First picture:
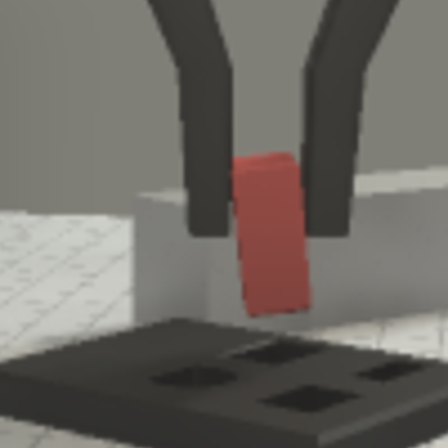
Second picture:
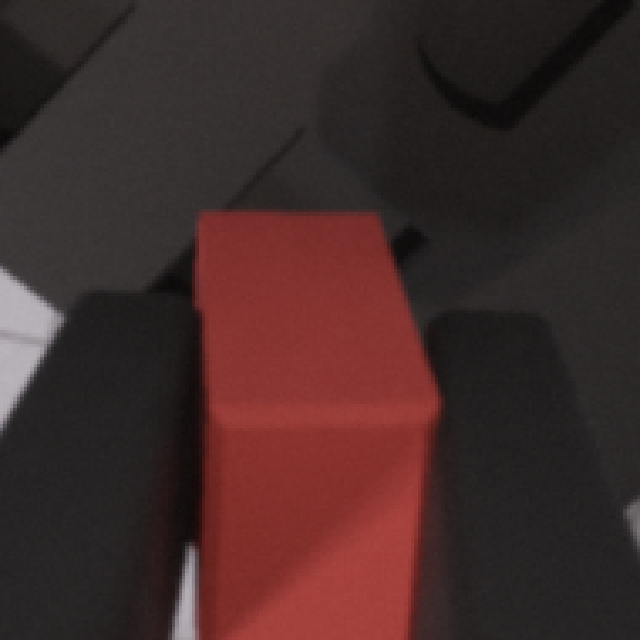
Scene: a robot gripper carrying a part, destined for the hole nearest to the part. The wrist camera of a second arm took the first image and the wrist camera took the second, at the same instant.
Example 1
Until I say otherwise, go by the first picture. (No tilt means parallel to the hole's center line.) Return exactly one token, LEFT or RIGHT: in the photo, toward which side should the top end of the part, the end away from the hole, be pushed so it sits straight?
RIGHT
